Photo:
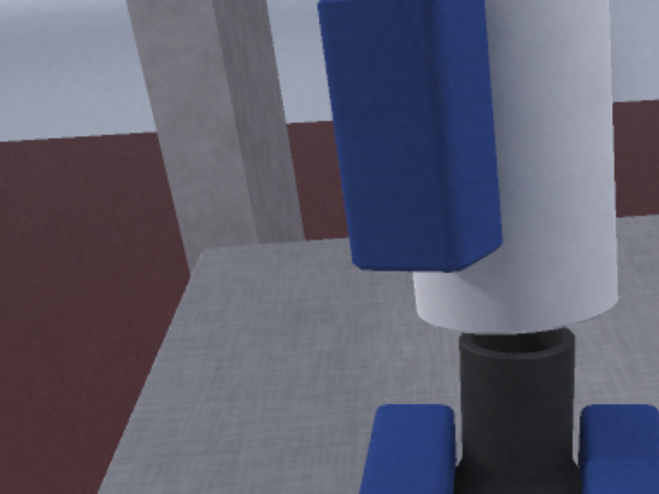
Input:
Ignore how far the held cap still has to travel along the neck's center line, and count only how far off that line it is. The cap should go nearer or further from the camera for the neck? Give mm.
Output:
Further, 11 mm.
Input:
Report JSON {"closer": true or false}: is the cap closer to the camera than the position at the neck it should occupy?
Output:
{"closer": true}
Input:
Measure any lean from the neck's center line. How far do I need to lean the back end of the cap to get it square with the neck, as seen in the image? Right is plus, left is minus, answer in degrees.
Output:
4°
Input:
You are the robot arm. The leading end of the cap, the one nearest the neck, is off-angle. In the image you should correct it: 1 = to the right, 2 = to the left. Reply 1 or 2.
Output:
2
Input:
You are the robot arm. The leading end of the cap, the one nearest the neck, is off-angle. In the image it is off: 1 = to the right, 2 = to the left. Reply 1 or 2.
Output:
1
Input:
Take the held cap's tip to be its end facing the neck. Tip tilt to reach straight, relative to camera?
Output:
3° away from the camera.
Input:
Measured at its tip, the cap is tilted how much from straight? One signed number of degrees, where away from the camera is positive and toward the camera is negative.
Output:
-3°
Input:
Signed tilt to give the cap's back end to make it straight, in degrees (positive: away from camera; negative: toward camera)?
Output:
-3°
